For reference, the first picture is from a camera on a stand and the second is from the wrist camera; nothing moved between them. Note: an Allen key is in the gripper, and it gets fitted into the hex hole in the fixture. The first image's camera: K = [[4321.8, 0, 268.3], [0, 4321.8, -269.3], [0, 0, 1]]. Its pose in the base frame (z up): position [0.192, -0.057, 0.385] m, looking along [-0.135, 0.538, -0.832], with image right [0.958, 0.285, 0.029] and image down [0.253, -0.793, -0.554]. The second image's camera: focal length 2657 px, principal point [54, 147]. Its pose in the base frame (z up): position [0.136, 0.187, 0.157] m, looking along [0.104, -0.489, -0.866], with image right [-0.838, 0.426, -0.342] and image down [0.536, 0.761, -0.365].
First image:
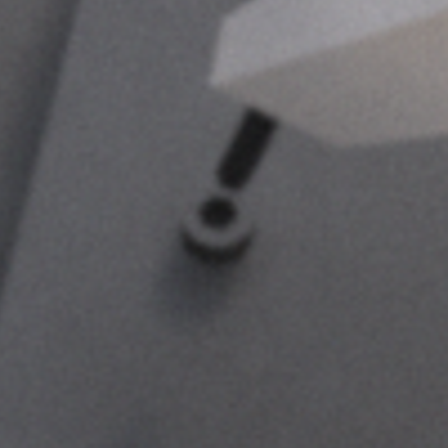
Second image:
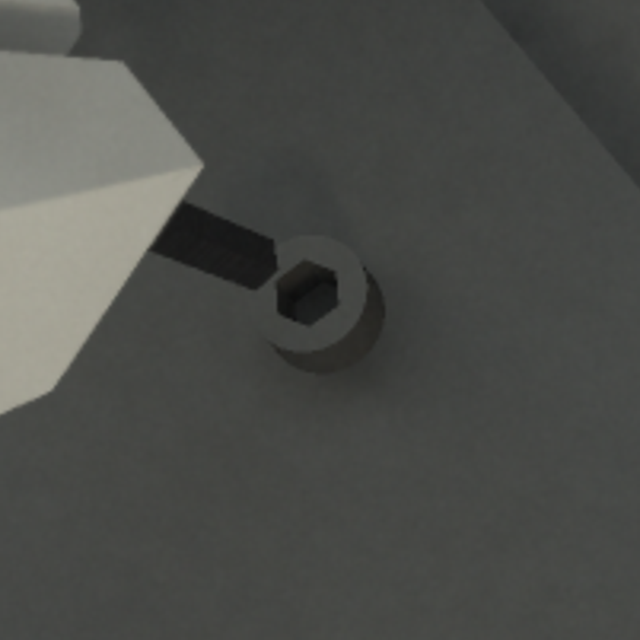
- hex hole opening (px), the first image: [218, 213]
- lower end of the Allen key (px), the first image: [231, 178]
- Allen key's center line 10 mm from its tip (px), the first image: [257, 128]
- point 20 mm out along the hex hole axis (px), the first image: [222, 111]
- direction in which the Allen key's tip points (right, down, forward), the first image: [-0.24, 0.54, 0.81]
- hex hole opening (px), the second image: [306, 293]
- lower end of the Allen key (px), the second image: [253, 261]
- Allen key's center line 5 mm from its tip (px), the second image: [213, 245]
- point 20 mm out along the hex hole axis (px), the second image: [203, 165]
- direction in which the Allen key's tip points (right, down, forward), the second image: [0.48, 0.21, 0.85]
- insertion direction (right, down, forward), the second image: [0.34, 0.37, 0.87]
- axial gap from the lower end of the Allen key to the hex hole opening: 8 mm
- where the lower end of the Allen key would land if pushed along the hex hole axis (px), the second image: [290, 305]
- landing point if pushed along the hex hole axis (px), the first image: [230, 215]

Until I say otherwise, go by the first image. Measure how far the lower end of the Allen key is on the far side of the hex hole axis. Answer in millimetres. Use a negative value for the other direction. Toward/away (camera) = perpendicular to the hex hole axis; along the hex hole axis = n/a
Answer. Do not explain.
0

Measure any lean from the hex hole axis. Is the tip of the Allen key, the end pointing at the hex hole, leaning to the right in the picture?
No

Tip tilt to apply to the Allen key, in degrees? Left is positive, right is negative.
-12°

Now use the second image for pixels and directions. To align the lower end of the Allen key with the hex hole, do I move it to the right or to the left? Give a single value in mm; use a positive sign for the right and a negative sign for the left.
1

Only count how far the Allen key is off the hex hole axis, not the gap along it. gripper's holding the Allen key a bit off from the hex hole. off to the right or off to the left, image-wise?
to the left
